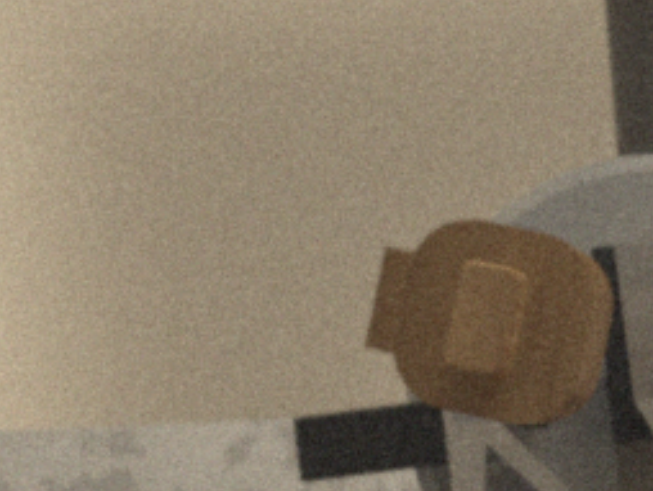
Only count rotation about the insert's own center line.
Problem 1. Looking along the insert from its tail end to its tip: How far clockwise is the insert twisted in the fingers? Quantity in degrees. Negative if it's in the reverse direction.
-19

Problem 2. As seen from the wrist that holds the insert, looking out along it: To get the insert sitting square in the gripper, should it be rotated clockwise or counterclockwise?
Clockwise
